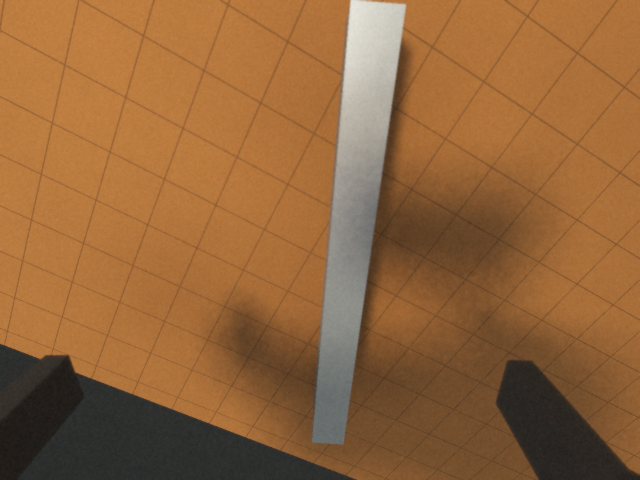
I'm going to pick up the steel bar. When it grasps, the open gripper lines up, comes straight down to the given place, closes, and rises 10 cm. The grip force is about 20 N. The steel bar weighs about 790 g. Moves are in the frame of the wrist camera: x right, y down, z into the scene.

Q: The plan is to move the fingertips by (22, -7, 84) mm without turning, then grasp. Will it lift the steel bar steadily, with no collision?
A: Yes

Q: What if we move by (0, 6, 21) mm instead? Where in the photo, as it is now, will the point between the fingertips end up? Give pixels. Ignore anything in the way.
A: (293, 369)

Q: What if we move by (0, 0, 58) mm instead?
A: (300, 323)

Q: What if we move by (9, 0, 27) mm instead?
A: (321, 345)

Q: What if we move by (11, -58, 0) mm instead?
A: (330, 155)

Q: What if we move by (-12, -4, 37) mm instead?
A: (264, 325)

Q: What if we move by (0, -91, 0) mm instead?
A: (286, 24)
